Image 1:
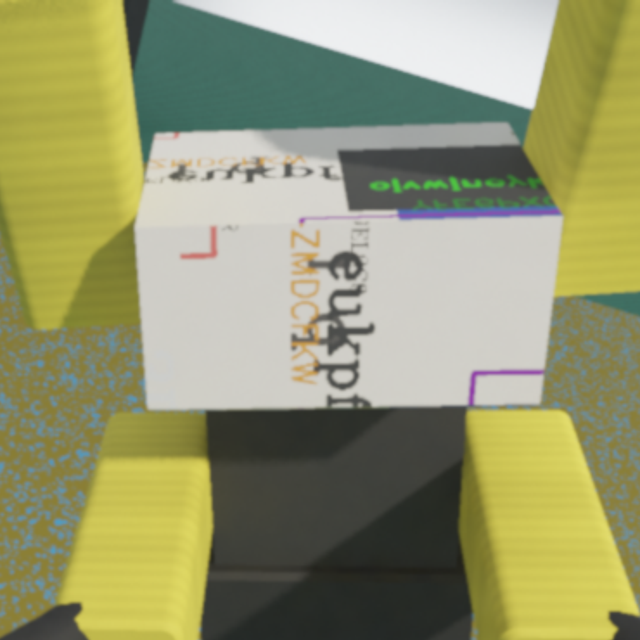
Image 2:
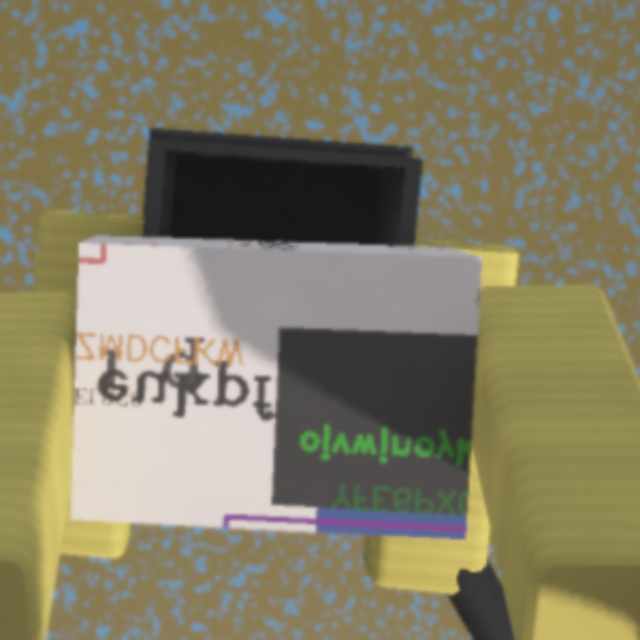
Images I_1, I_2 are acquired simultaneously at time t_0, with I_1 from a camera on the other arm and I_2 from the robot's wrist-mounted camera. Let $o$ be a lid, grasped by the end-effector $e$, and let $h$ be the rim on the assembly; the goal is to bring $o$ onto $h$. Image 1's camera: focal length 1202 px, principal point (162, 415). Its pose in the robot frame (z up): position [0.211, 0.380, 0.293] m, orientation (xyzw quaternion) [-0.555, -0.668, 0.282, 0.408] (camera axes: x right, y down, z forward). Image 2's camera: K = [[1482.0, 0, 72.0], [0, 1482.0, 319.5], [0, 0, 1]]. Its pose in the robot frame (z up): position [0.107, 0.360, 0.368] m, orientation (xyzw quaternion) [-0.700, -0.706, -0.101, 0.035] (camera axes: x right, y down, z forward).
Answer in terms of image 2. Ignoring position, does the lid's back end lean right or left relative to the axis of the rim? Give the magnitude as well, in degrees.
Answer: Right, 1.0°
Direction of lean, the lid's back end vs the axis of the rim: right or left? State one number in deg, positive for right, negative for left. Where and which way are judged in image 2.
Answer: 1.0
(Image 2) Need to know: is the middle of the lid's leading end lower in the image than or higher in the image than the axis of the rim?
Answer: Lower
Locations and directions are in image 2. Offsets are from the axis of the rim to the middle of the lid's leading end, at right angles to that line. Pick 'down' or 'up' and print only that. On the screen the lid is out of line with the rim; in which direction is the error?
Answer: down
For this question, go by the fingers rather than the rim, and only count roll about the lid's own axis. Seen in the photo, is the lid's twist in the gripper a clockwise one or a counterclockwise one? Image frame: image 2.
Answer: It's a clockwise twist.
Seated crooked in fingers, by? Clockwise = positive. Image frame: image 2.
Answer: +3.1°
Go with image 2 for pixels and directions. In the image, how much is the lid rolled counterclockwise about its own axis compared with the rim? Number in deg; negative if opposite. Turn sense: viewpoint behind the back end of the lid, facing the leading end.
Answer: 2.6
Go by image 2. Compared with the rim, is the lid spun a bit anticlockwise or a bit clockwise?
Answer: anticlockwise
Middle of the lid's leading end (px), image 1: (333, 345)
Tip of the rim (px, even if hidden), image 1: (333, 322)
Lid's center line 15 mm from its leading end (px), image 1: (336, 171)
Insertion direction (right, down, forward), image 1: [0.07, 0.86, 0.51]
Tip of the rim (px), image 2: (278, 234)
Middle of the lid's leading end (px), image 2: (265, 365)
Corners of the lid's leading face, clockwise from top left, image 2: (95, 235), (449, 247), (436, 496), (88, 479)
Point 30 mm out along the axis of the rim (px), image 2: (289, 250)
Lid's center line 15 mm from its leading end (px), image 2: (272, 391)
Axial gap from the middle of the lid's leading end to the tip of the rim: 3 mm
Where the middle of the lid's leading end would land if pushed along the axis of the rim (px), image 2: (264, 360)
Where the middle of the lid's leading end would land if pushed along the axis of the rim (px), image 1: (333, 380)
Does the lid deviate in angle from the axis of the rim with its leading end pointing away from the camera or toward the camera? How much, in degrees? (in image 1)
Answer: 0.0°
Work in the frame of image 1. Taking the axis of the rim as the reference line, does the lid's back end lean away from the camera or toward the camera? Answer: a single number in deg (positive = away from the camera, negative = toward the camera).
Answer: 0.0
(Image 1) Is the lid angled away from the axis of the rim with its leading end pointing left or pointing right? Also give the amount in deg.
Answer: Left, 1.0°
